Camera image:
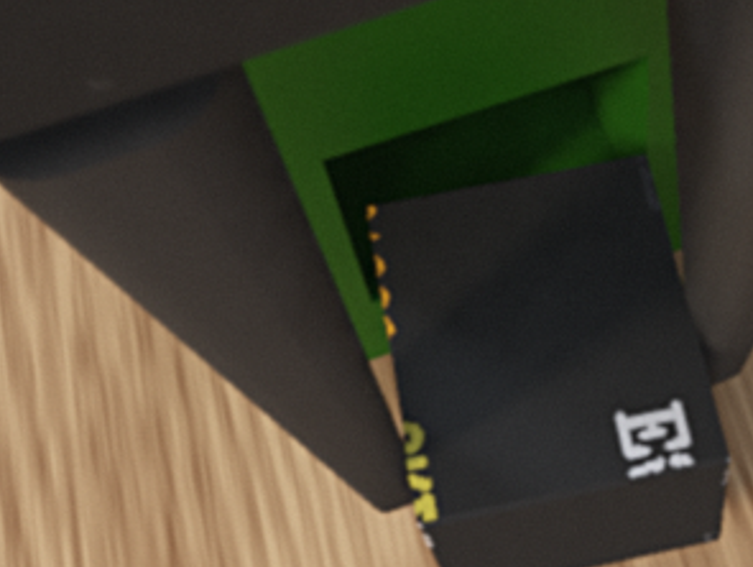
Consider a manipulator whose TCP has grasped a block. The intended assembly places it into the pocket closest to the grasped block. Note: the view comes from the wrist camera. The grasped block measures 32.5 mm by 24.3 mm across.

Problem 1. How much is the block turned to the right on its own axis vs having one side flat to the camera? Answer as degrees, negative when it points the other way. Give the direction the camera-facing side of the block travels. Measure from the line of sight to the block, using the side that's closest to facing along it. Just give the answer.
1
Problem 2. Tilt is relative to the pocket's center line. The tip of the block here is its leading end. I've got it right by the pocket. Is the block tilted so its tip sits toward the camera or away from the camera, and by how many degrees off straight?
Tip away from the camera, 2°
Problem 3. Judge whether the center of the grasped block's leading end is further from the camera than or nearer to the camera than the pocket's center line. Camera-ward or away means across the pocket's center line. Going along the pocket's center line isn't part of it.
further
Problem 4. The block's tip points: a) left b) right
b
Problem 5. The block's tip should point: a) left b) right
a
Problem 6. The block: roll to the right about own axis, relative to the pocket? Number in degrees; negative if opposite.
-1
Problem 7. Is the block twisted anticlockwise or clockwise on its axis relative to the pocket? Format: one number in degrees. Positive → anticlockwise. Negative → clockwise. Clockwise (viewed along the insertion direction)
1
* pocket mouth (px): (501, 186)
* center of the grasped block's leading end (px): (518, 236)
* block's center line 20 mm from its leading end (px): (549, 376)
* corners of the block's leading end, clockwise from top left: (372, 206), (641, 155), (644, 262), (408, 308)
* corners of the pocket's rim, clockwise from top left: (321, 160), (648, 54), (645, 207), (371, 303)
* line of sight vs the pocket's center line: 55°
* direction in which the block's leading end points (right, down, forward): [-0.23, -0.87, 0.43]
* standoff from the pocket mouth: 5 mm
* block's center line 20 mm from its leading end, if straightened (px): (579, 368)
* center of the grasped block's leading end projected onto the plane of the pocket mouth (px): (505, 206)
